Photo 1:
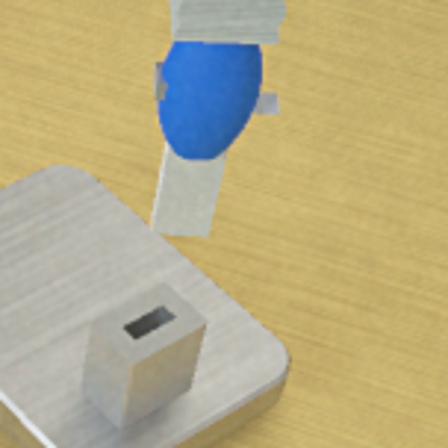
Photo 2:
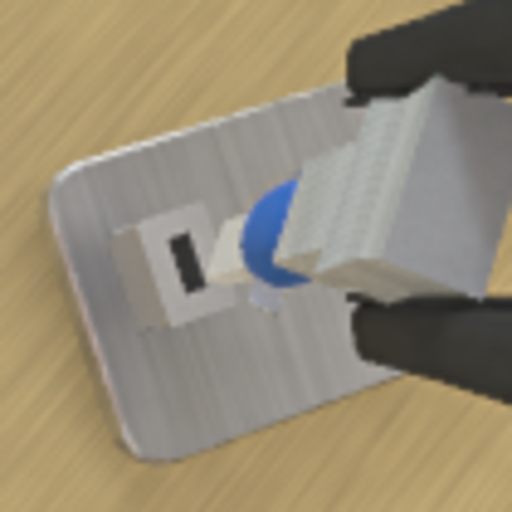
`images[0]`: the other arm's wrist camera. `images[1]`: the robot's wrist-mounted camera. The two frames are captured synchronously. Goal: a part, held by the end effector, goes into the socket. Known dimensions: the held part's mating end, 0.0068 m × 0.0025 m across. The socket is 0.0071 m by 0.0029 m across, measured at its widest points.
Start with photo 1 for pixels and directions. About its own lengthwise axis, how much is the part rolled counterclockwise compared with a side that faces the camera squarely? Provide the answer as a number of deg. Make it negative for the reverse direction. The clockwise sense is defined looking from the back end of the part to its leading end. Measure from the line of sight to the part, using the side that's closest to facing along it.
10.8
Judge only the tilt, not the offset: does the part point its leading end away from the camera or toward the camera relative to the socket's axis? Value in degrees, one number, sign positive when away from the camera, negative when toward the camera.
-0.4
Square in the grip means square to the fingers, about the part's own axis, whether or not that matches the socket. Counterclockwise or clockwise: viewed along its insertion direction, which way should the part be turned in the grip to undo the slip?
It should be turned counterclockwise in the grip.
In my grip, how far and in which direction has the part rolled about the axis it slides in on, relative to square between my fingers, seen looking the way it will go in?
22.8° clockwise
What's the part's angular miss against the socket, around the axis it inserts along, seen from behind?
38.8 degrees clockwise
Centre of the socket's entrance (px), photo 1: (149, 322)
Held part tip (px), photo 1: (179, 228)
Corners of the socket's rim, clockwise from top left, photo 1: (121, 327), (162, 304), (176, 317), (135, 340)
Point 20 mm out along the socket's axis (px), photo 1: (171, 211)
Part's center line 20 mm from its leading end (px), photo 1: (206, 96)
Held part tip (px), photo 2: (224, 253)
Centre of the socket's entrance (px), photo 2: (187, 263)
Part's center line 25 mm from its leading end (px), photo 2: (306, 230)
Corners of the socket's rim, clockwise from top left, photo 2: (167, 238), (188, 231), (207, 287), (186, 295)
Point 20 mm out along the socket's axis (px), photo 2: (241, 246)
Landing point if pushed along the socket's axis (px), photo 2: (175, 268)
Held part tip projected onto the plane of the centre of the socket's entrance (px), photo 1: (158, 329)
